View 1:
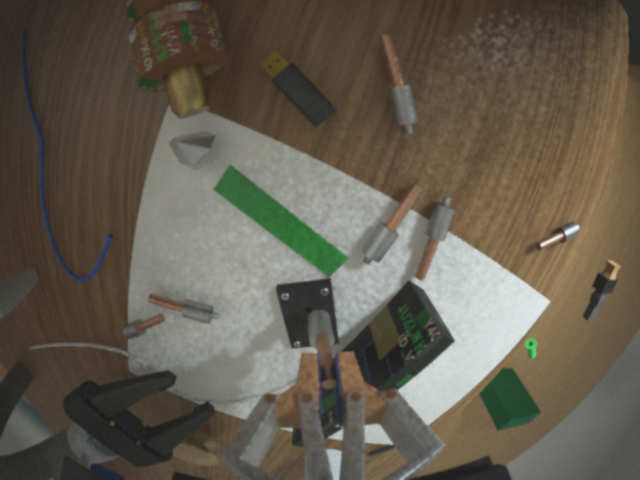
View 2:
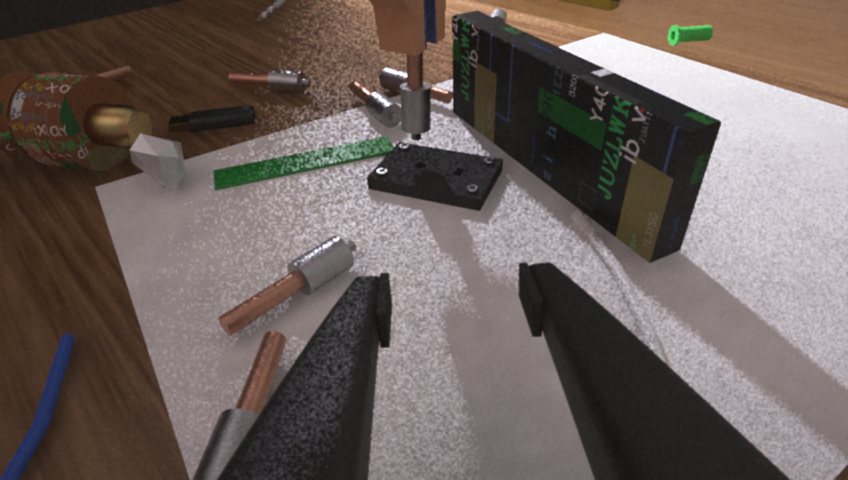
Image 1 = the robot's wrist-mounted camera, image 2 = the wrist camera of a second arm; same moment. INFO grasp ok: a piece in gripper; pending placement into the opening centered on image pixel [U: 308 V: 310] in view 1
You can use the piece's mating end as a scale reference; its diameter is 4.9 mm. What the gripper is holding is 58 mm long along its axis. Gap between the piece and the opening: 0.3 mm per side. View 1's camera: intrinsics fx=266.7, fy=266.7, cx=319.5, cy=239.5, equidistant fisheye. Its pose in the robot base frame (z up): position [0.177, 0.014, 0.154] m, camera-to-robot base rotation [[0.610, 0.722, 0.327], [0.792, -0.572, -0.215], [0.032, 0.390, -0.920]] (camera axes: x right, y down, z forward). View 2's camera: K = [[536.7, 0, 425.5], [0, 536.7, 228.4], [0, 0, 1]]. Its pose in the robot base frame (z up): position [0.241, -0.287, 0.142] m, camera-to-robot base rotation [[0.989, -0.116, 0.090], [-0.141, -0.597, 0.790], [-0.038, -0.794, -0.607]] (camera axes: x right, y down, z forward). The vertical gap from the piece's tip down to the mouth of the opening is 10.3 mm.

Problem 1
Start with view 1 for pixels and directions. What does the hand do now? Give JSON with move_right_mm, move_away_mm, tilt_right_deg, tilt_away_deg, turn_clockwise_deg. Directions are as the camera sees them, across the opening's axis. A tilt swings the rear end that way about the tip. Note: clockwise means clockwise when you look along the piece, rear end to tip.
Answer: {"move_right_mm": -6.3, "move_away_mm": 5.6, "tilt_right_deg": -4, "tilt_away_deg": 0, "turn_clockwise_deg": 0}
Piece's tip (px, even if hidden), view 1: (317, 313)
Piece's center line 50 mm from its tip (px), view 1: (327, 372)
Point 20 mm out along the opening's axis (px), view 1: (308, 329)
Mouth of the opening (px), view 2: (420, 165)
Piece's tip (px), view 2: (416, 138)
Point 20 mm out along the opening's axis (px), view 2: (418, 128)
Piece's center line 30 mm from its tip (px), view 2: (415, 78)
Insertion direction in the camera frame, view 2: [0.04, 0.79, 0.61]
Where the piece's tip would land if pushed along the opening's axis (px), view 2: (417, 156)
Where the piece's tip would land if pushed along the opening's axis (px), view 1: (317, 304)

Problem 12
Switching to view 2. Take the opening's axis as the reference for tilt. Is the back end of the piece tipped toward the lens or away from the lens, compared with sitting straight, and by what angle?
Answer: Away from the lens, 3.8°

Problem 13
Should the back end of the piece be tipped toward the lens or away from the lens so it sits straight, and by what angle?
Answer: Toward the lens, 3.8°

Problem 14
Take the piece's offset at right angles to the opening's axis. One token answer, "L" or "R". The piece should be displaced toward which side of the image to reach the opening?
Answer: R

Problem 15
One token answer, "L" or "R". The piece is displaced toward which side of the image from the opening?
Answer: L
